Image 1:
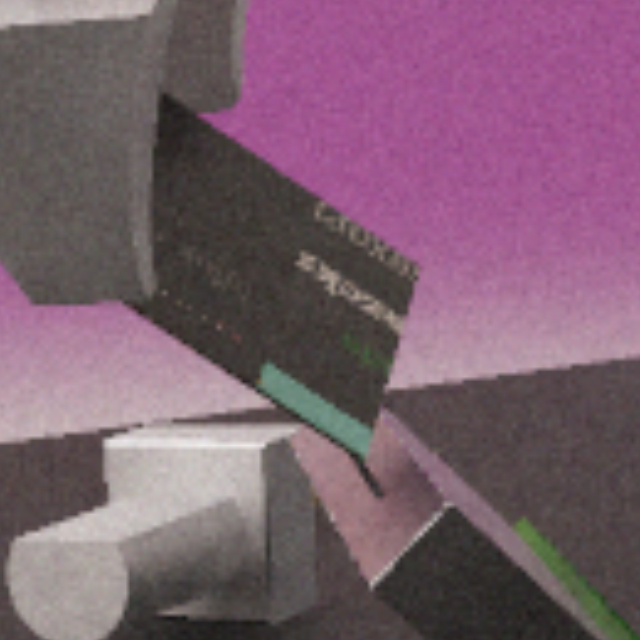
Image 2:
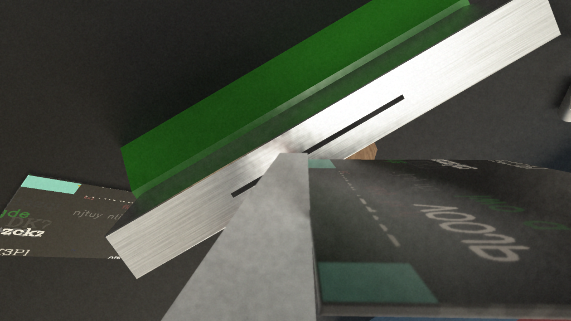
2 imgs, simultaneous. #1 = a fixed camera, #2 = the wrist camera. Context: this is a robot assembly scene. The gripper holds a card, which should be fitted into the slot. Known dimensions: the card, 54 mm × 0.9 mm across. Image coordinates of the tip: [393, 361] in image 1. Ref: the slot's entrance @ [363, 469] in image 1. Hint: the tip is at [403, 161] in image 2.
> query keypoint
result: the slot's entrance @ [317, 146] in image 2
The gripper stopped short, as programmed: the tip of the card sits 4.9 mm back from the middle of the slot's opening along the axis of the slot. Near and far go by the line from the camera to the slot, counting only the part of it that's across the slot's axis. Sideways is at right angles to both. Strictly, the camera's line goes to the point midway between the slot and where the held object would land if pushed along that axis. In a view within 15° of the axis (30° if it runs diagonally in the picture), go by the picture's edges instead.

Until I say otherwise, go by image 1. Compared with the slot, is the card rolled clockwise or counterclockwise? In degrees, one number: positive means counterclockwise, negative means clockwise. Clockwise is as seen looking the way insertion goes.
-30
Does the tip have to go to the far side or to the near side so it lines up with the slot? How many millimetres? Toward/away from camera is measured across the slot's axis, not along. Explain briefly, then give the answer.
Image 1: tip at [393, 361], slot at [363, 469]
Image 2: tip at [403, 161], slot at [317, 146]
Let g be the gap along the axis, d the offset away from image 1's camera, and s the offset downward in image 1
s ≈ -14.8 mm
In image 1 it looks 7.9 mm out along the axis: 0.98 g + 0.18 d = 7.9
In image 2 it looks 13.9 mm across the axis (right is positive): 0.97 d + 0.22 s = 13.9
Solving: g = 4.8 mm, d = 17.7 mm
Answer: 17.7 mm to the near side
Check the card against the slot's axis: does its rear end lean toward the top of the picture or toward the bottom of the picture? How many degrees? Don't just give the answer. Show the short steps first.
Tip at [393, 361]
30 mm back along its center line: [234, 254]
If it were straight, that would be at [252, 228]
The difference has a component of 31.7 px toward the bottom of the picture
At about 6.69 px/mm, that's 31.7 / 6.69 = 4.7 mm
Its rear end leans asin(4.7 / 30) = 9° that way, so its tip points toward the top of the picture
Answer: 9° down
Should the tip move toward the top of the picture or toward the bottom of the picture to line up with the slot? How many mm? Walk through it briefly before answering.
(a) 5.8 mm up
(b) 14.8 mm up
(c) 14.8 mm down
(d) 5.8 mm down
Tip at [393, 361], slot at [363, 469]
Gap along the axis ≈ 4.9 mm
Pushed straight in, it lands at [416, 383]
Its miss has a component of 98.9 px toward the top of the picture
Scale that way ≈ 6.68 px/mm
Offset = 98.9 / 6.68 = 14.8 mm
Answer: c
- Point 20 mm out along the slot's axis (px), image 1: [266, 379]
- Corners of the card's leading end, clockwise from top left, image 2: [308, 159], [499, 159], [499, 163], [308, 162]
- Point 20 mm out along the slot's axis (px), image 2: [332, 161]
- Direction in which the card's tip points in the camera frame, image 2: [0.03, -0.10, 0.99]
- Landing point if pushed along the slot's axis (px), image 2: [396, 157]
